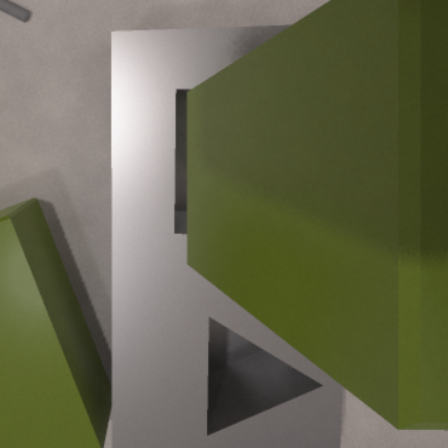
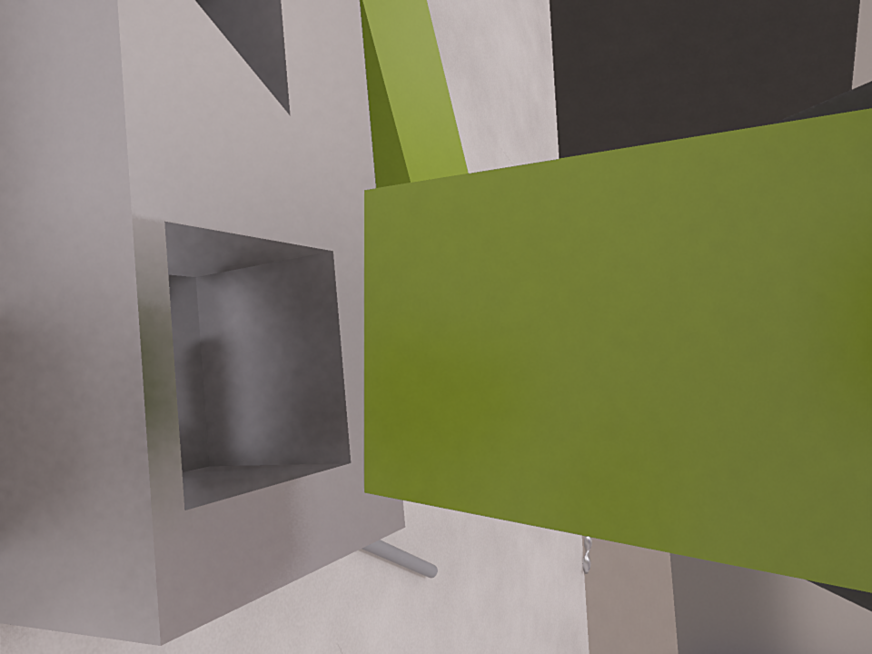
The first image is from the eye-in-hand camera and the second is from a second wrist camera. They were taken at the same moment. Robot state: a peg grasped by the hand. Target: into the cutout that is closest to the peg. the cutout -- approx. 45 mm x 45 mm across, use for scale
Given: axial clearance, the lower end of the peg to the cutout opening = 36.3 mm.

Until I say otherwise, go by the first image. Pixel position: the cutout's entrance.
[251, 162]
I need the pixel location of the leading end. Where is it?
[271, 178]
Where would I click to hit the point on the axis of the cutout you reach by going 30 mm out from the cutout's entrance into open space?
[267, 174]
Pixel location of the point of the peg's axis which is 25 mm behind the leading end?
[317, 180]
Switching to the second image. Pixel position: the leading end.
[447, 339]
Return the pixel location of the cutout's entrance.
[271, 359]
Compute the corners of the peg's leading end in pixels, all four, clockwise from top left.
[363, 201], [511, 230], [511, 444], [363, 481]
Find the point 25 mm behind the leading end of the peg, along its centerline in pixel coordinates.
[592, 341]
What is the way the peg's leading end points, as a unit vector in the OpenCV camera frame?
[-0.79, 0.00, 0.61]
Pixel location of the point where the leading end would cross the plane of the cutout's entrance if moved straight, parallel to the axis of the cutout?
[271, 358]
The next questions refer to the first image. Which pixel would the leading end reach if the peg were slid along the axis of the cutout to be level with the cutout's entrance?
[250, 163]
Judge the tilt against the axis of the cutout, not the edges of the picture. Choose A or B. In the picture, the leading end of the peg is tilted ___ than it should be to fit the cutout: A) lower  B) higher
A
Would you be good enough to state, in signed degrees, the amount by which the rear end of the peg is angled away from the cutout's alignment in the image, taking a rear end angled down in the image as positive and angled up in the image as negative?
-6°
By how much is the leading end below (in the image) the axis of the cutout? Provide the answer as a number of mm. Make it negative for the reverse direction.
0.2
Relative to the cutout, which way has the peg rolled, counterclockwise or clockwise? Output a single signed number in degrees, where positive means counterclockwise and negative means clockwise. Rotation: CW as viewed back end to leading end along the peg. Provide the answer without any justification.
0
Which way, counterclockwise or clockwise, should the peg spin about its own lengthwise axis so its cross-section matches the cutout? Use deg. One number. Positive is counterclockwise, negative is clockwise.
0
